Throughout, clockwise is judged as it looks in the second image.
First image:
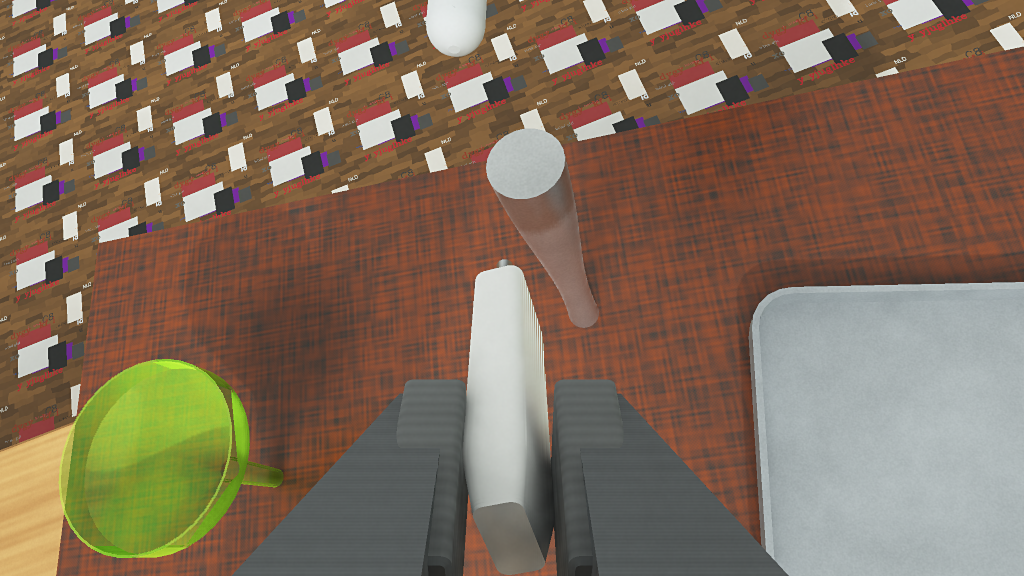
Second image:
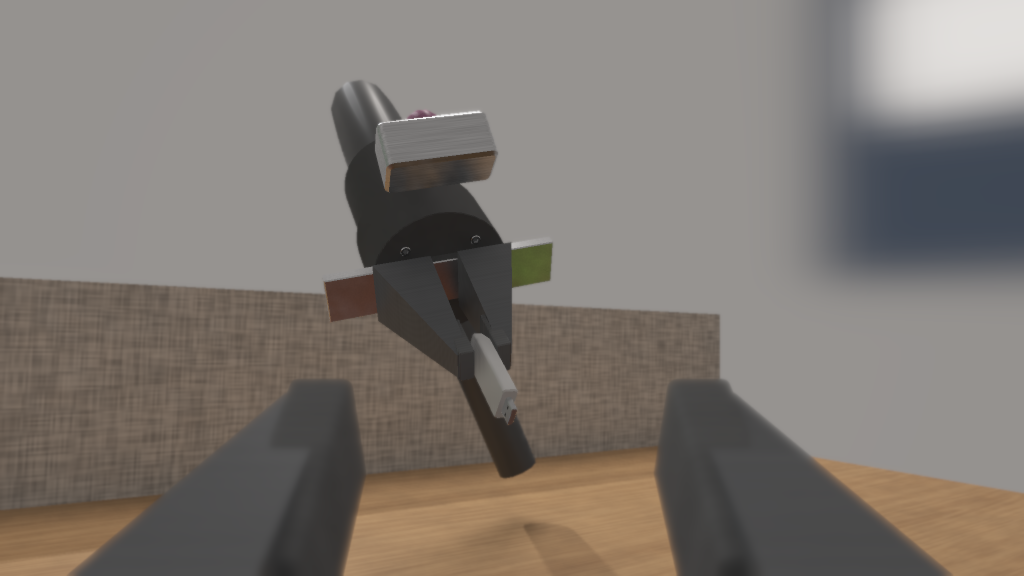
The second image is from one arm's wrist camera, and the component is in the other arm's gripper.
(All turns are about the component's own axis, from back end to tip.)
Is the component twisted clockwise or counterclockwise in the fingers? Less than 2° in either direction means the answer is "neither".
Clockwise
